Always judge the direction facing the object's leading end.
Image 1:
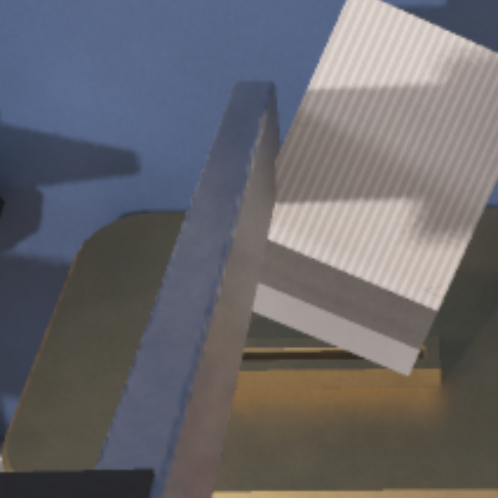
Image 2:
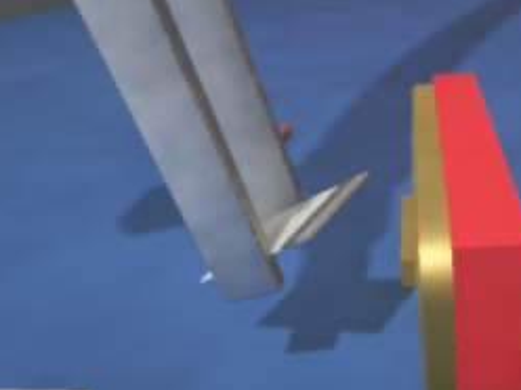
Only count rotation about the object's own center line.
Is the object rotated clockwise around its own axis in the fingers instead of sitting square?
Yes
